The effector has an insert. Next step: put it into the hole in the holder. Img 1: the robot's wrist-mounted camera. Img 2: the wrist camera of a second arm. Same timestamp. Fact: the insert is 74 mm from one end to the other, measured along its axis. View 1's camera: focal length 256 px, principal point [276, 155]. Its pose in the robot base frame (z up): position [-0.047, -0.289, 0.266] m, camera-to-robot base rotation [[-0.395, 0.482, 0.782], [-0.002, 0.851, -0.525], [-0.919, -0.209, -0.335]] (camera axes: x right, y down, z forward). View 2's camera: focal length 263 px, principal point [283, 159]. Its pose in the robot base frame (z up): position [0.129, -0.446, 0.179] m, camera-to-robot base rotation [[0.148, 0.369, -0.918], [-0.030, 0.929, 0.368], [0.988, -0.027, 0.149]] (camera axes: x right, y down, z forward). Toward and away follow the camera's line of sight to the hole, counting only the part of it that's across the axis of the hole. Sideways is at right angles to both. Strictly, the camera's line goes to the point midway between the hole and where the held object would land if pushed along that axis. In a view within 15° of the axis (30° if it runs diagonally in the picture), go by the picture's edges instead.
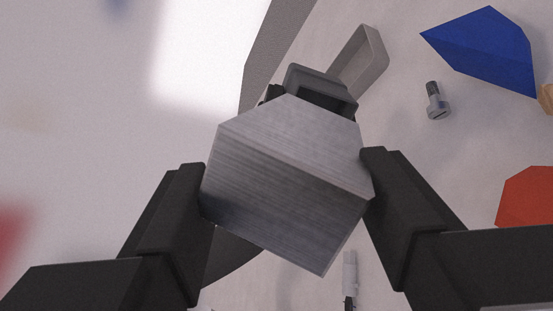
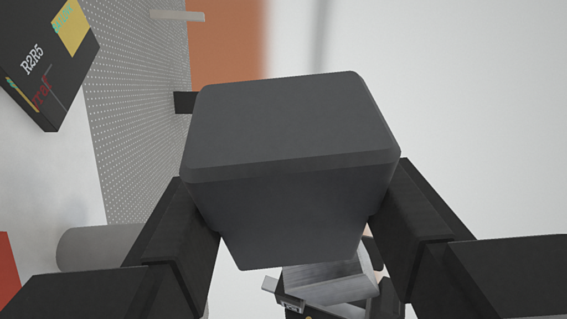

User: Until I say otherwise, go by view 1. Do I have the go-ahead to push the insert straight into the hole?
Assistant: No. Swing the insert's rear end 9.6° right and 17.5° away from the camera, pivoting on its tip. Shift the insert 7 mm right and 8 mm away from the camera. Then push it straight in.
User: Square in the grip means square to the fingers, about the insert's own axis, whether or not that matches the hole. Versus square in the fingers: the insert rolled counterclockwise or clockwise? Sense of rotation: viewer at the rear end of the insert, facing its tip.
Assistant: clockwise
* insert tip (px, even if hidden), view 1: [311, 131]
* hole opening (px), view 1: [320, 115]
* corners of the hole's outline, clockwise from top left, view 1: [299, 85], [357, 105], [338, 141], [284, 125]
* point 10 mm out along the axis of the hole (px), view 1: [323, 122]
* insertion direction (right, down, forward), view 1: [-0.03, -0.52, 0.85]
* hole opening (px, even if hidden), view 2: [292, 226]
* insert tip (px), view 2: [317, 253]
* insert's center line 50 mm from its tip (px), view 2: [340, 273]
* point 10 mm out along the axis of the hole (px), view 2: [293, 238]
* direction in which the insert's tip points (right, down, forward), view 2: [-0.37, -0.51, -0.77]
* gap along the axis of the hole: 29 mm
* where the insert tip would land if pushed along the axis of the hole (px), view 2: [320, 221]
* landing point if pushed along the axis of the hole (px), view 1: [304, 109]
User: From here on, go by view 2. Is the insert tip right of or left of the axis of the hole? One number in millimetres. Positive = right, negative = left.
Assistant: 10
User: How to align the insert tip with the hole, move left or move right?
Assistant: left
